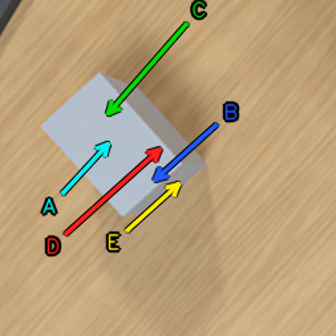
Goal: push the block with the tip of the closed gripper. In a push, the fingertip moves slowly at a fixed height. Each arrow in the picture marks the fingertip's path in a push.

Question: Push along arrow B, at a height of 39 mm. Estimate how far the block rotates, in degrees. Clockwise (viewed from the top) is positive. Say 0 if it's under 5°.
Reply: 36
